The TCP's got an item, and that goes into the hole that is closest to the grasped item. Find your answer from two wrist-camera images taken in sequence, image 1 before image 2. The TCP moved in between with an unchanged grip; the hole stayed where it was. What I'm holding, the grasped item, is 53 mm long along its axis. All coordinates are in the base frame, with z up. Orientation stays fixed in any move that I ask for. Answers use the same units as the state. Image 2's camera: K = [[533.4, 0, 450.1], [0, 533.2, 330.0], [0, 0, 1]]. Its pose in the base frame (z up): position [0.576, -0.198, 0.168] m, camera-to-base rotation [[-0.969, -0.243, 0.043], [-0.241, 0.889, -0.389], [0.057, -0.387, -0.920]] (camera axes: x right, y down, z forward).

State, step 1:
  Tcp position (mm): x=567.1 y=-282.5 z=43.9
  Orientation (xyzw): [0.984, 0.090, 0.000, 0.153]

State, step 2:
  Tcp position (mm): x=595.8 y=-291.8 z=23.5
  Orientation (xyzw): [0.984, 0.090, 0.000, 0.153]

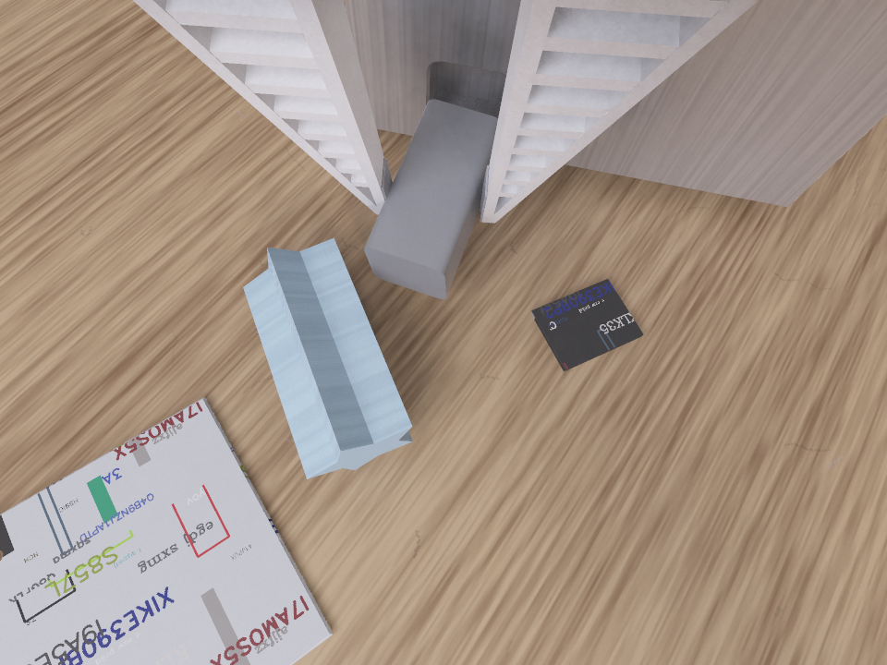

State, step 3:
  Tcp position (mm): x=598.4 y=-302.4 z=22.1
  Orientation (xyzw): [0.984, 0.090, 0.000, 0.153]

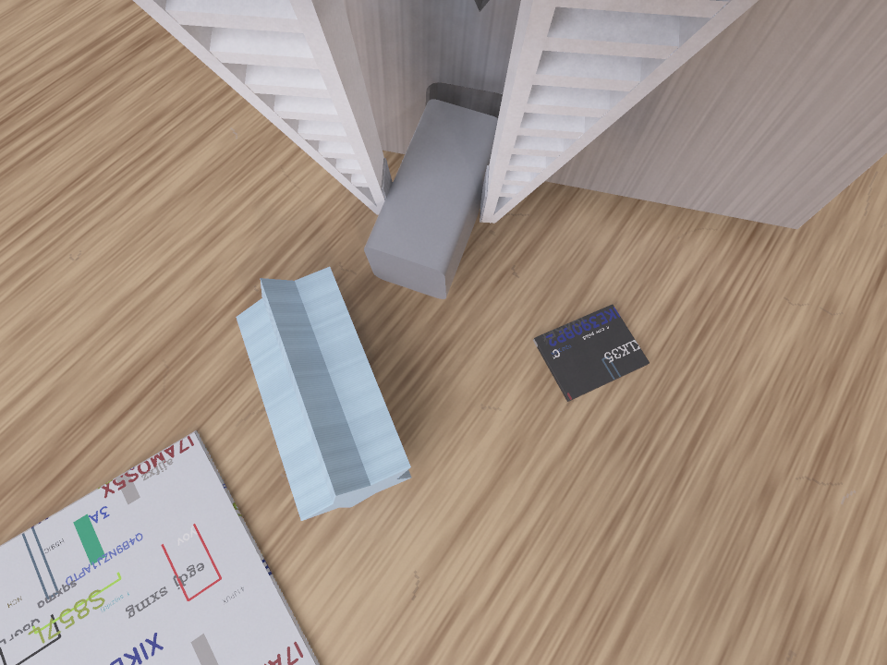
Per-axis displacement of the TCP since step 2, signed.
x=2.6 y=-10.6 z=-1.4
